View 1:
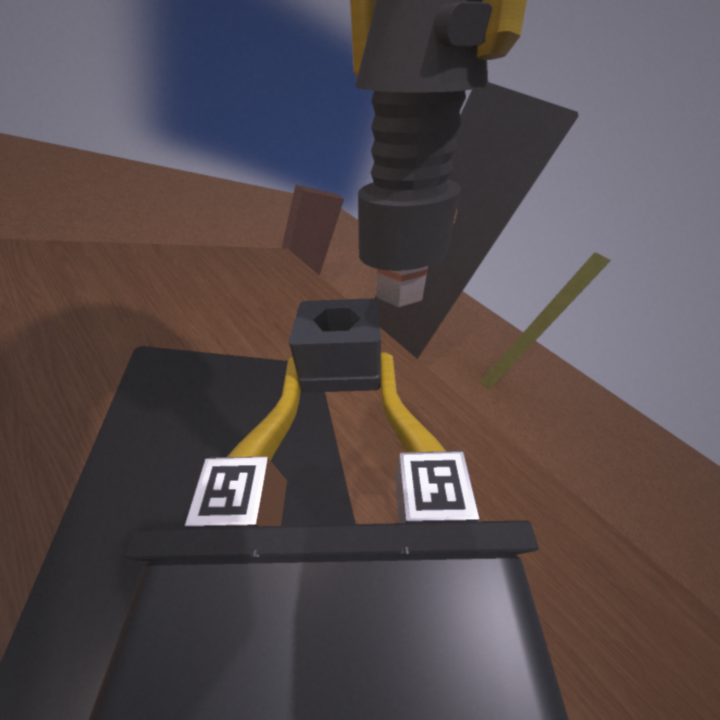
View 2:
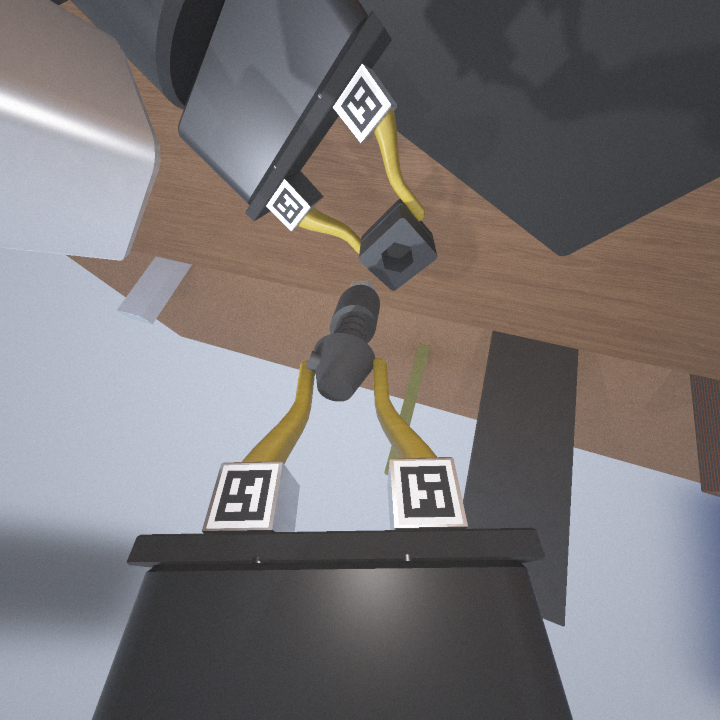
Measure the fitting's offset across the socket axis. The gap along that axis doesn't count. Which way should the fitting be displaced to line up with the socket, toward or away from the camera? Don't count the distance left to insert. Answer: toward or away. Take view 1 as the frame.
away

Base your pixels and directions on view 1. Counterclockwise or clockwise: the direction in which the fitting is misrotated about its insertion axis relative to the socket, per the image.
counterclockwise

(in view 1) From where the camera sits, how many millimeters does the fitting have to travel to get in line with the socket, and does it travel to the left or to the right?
21.1 mm, to the left

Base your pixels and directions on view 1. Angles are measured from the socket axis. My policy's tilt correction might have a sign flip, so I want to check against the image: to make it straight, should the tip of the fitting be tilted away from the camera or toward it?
The tip should be tilted toward the camera.

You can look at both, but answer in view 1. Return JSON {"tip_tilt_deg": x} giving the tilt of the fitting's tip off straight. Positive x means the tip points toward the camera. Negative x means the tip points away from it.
{"tip_tilt_deg": -6.4}

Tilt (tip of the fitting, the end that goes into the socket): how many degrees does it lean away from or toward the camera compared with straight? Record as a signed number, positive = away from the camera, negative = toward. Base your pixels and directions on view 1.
6.4°
